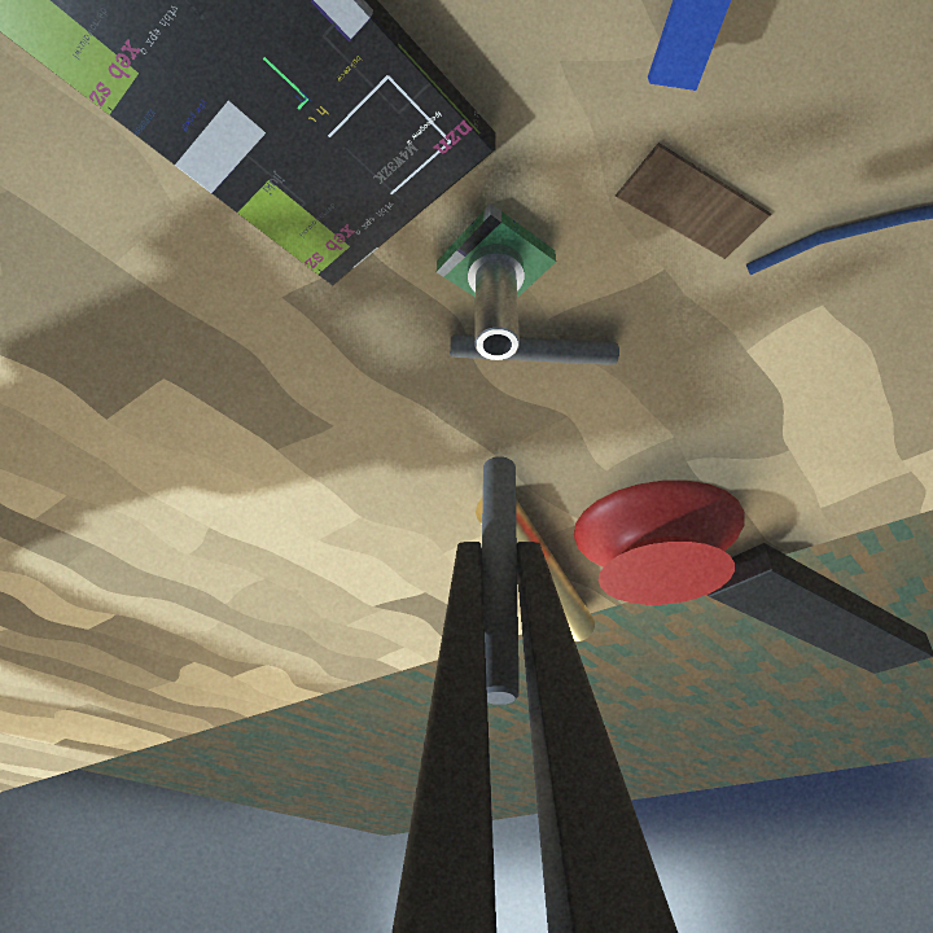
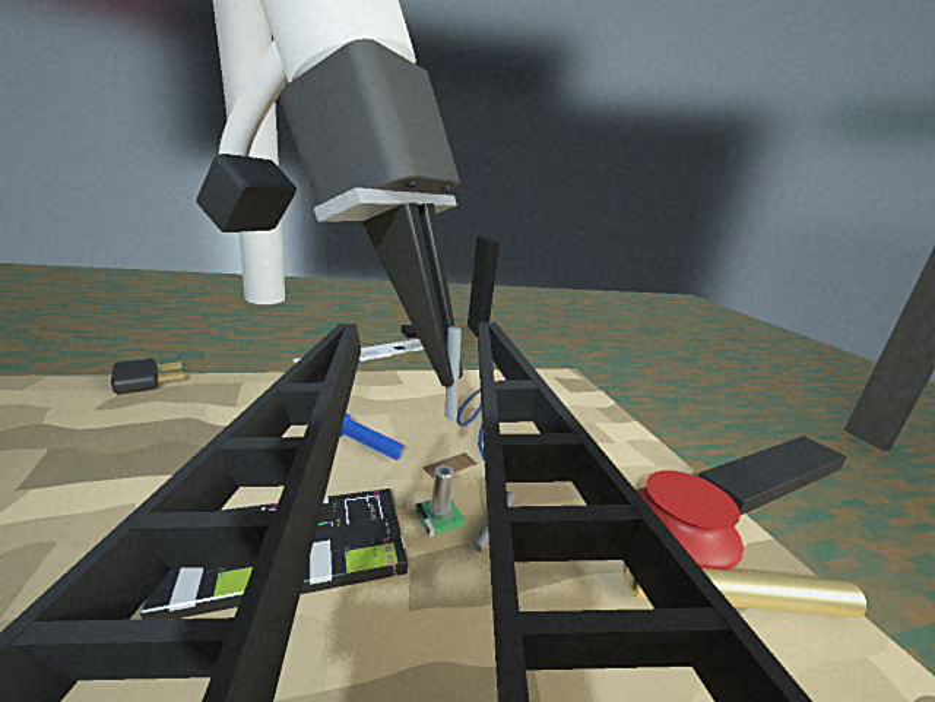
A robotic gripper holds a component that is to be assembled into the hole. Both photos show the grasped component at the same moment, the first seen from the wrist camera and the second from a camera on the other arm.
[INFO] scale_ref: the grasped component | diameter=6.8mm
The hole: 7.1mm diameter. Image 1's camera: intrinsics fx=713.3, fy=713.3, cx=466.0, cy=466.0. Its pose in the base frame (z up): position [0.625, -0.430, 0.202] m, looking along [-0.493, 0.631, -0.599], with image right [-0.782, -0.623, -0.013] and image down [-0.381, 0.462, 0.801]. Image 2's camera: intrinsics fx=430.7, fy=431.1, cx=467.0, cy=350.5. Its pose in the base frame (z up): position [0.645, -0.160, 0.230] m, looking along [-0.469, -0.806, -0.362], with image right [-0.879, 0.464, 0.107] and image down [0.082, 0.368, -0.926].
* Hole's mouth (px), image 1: [497, 345]
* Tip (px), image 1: [499, 464]
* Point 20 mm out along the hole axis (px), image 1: [498, 407]
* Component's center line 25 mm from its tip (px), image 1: [499, 565]
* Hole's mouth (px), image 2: [444, 470]
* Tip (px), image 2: [450, 416]
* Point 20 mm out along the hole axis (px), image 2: [447, 441]
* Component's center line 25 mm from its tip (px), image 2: [452, 374]
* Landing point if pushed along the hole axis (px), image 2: [445, 471]
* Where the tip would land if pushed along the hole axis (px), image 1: [497, 346]
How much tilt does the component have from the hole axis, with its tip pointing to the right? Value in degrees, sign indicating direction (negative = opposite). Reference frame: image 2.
+3
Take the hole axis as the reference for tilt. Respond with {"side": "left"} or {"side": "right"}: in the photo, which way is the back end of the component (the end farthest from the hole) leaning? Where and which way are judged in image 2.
{"side": "left"}
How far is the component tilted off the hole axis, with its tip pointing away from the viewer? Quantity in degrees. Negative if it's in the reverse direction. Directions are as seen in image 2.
0
